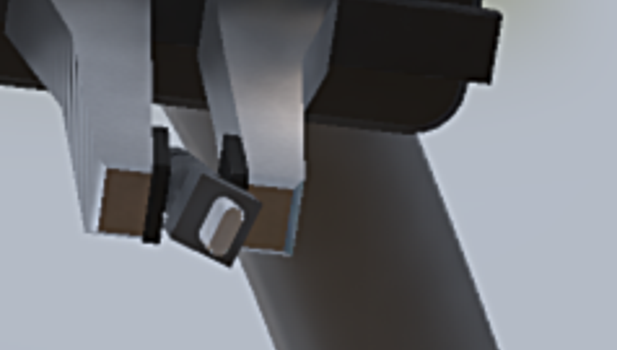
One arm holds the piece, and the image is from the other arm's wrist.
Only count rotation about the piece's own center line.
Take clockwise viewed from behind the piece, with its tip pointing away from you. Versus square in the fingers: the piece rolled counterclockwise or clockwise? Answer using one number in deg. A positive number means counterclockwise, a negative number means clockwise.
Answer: 19.9
